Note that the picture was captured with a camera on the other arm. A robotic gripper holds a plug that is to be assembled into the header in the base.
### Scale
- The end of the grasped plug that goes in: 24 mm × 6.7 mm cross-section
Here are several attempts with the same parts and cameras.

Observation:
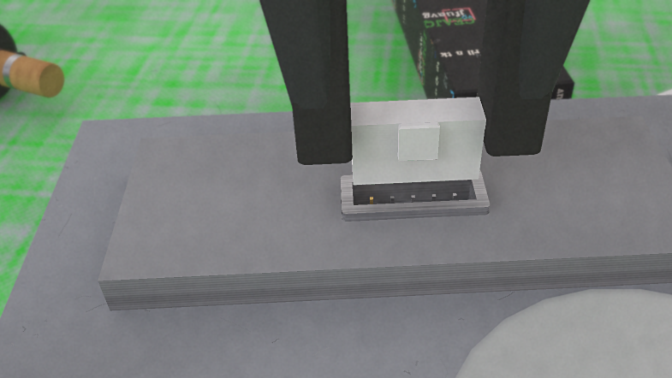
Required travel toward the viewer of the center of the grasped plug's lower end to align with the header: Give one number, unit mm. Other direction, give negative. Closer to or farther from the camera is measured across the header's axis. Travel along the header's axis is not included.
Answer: 0.0

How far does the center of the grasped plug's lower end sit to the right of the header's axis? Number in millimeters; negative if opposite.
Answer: 0.0
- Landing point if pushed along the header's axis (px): [413, 190]
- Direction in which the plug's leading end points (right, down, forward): [0.02, 0.73, 0.68]

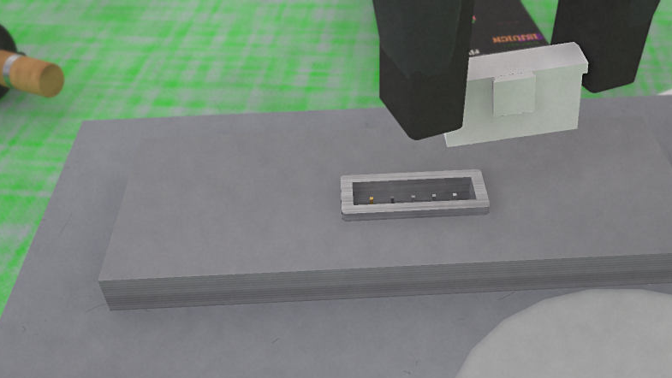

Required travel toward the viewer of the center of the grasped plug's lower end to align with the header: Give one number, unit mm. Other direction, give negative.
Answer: +4.9

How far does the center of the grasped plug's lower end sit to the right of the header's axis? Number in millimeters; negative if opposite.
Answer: +16.9
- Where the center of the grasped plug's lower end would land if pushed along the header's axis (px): [499, 182]
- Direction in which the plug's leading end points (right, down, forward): [0.14, 0.72, 0.68]

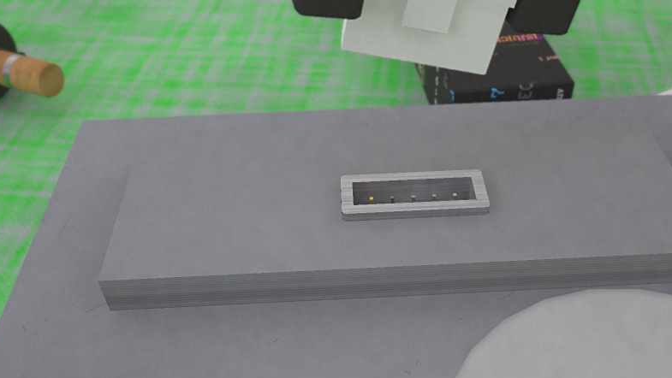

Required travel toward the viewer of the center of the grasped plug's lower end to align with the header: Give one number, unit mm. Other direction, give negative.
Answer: -2.2

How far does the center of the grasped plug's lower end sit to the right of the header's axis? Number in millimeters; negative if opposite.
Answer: -1.1
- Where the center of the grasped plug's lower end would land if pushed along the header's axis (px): [407, 197]
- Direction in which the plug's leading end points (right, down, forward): [-0.19, 0.74, 0.65]

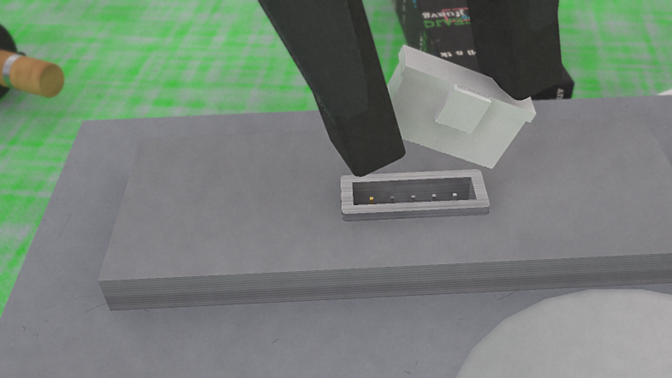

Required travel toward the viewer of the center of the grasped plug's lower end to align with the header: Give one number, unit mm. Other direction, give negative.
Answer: +0.9

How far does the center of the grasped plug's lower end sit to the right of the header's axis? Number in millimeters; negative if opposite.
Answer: +3.3
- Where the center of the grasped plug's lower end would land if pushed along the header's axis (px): [430, 188]
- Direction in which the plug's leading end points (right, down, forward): [-0.39, 0.68, 0.62]

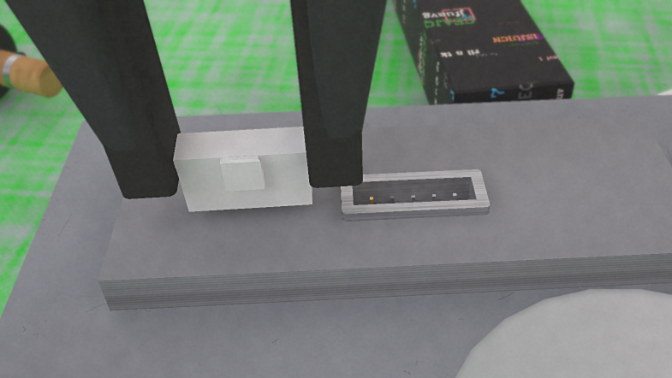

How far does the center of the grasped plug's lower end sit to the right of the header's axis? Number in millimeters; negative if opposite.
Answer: -32.1
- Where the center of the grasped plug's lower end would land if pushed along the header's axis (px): [252, 198]
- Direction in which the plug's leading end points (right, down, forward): [0.02, 0.67, 0.74]

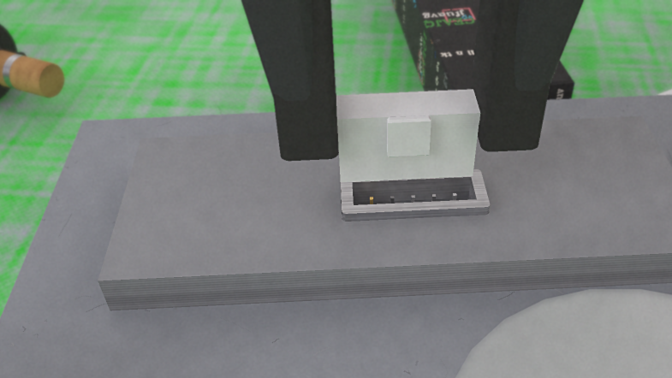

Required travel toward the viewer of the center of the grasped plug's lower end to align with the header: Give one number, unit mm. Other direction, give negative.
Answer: -5.2

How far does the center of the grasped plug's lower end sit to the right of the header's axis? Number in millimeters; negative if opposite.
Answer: -1.8
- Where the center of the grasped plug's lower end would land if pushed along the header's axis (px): [403, 207]
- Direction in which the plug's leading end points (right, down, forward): [0.02, 0.73, 0.68]

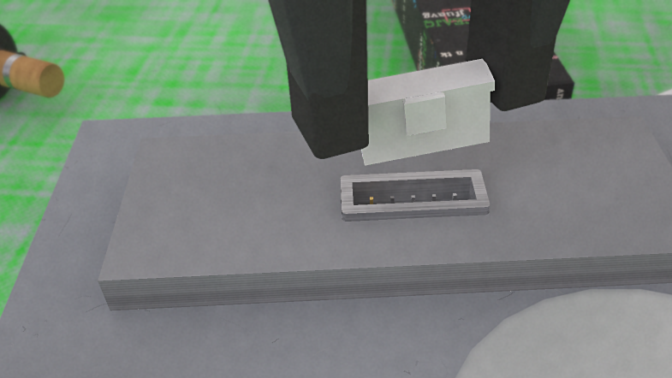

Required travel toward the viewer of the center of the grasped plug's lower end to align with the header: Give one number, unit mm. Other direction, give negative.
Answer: +2.5

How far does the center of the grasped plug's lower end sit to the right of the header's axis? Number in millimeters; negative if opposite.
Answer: +1.6
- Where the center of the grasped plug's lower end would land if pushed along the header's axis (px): [421, 183]
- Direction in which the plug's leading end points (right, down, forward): [0.12, 0.68, 0.72]

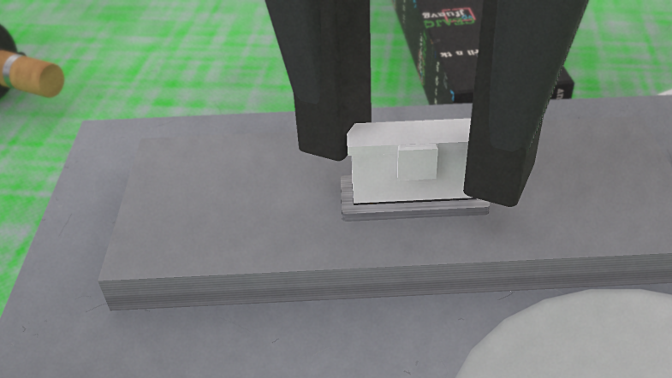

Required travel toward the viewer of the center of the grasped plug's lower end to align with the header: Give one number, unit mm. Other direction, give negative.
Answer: 0.0

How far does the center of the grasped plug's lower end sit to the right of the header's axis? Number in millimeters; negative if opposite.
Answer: -0.1
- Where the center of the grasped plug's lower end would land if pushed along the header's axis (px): [413, 190]
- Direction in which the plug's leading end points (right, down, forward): [0.02, 0.73, 0.68]
